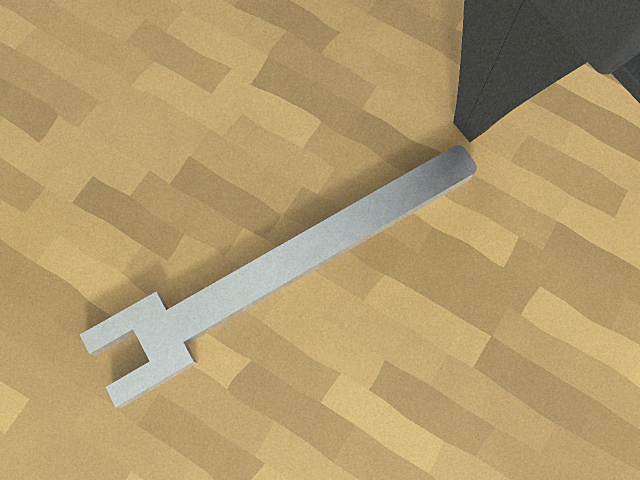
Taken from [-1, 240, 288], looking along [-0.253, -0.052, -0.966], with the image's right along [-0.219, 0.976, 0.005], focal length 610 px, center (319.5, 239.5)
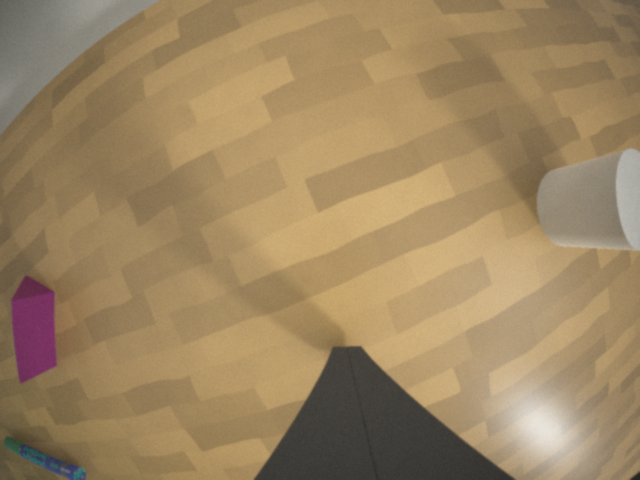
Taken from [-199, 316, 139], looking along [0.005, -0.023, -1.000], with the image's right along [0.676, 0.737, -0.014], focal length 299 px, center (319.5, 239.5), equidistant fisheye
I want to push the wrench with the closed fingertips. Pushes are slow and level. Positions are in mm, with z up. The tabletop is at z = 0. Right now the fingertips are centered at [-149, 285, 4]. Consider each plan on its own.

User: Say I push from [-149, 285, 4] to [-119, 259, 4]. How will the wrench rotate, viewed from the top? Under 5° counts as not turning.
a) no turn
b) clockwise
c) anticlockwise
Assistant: a

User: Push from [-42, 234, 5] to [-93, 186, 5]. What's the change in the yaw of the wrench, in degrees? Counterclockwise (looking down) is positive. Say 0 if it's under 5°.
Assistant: 30

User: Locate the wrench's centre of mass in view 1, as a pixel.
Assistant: [276, 270]

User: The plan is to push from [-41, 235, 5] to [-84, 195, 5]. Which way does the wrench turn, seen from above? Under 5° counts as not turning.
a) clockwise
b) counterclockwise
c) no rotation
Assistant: b

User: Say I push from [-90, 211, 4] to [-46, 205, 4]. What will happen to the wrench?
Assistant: It slides along with almost no turn.

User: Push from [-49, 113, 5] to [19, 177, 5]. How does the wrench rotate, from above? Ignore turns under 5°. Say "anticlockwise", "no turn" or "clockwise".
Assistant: anticlockwise

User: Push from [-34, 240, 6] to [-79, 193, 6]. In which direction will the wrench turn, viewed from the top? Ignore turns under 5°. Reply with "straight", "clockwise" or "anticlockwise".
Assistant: anticlockwise

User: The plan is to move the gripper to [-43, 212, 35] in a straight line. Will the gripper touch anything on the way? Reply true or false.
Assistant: true

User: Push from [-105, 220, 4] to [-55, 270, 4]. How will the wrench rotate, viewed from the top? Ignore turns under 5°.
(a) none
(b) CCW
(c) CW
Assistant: c
